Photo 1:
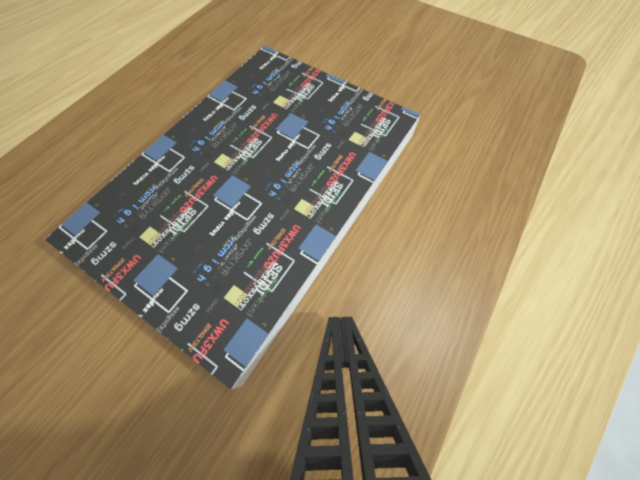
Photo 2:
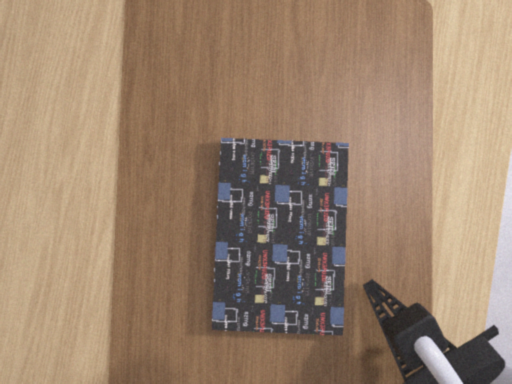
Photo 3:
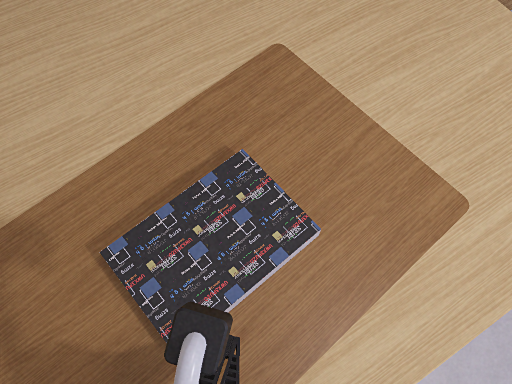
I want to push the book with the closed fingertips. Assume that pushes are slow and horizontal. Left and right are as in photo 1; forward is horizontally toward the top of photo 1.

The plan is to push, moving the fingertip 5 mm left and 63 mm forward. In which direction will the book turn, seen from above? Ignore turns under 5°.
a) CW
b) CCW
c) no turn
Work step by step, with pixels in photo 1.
The push goes from [340, 320] to [327, 207].
In photo 1, it goes mostly up.
The center of mass is at [255, 180].
The push's line passes right of the center of mass.
Pushing up, right of the center of mass, turns it counterclockwise.
Answer: b

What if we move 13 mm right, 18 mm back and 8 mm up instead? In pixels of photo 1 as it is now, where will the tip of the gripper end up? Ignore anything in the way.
[372, 359]

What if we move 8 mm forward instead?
[339, 302]

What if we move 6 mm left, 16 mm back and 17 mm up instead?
[328, 354]

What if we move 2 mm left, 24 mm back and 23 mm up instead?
[340, 377]
